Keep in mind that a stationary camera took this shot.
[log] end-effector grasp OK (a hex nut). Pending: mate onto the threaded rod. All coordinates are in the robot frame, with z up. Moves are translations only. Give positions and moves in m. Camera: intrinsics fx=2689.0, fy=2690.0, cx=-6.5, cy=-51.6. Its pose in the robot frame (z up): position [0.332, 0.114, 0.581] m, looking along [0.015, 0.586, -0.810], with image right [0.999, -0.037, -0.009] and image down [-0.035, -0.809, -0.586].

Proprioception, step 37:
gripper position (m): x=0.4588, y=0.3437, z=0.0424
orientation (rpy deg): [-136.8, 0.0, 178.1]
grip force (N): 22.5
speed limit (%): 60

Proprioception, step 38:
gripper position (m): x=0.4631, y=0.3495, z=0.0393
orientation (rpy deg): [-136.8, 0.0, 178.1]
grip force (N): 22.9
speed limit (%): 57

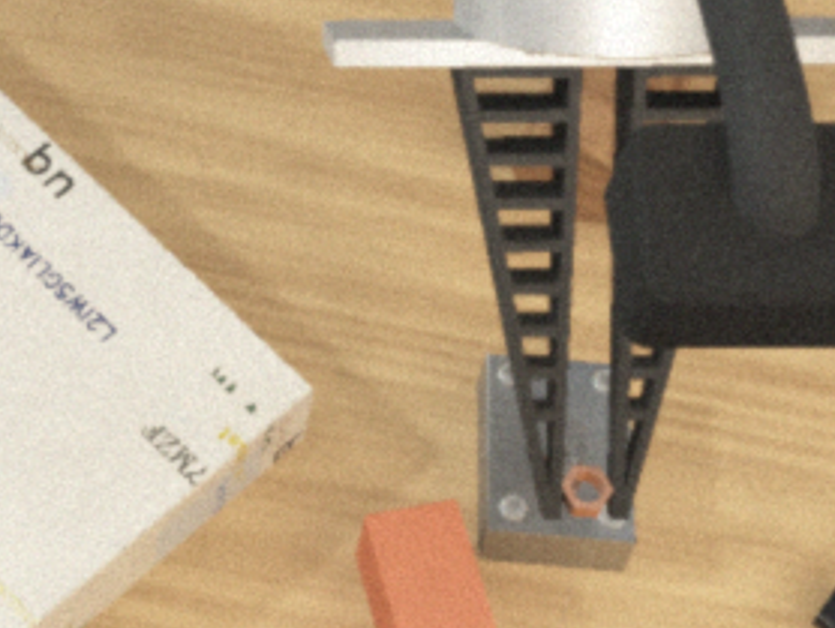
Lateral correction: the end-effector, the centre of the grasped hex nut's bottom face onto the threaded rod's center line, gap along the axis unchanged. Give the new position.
x=0.4643, y=0.3647, z=0.0393
